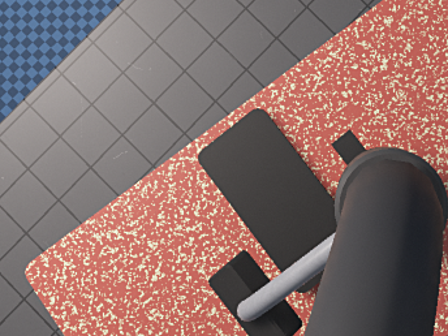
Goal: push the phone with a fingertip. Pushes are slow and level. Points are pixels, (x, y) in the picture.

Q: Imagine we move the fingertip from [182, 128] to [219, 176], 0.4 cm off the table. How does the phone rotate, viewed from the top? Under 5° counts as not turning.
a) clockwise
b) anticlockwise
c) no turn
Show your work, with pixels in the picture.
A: In the picture, it goes mostly down.
The center of mass is at [279, 198].
The push's line passes left of the center of mass.
Pushing down, left of the center of mass, turns it counterclockwise.
Answer: b
